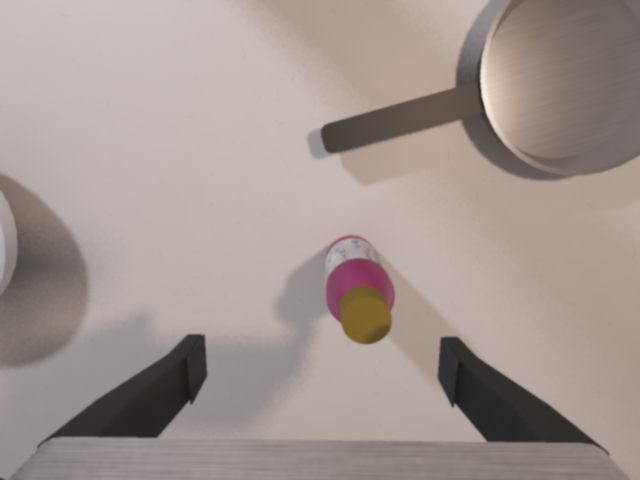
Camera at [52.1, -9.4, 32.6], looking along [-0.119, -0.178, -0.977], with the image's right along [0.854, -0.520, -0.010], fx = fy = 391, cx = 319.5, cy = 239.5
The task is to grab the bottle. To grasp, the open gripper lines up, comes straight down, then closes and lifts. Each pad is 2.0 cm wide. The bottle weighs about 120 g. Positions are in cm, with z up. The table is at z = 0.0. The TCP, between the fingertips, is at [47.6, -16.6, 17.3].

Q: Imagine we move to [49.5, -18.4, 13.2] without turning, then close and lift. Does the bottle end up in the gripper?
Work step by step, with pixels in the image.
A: Open fingertips: [276, 326] and [463, 327]
Their height above the table: 13.2 cm
Way in: clear.
Between the pads: nothing. They close 0.6 cm short of it.
Answer: No.

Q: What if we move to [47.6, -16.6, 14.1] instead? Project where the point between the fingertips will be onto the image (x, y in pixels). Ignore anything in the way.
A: [322, 325]

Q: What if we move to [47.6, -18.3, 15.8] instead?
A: [340, 367]

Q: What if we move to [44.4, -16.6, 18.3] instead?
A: [255, 405]

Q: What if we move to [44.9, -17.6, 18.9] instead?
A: [276, 427]

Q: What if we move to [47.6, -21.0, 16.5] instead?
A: [369, 420]

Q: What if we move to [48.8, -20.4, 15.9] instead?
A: [384, 392]

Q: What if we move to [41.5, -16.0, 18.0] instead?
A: [191, 420]

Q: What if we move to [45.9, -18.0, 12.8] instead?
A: [308, 349]
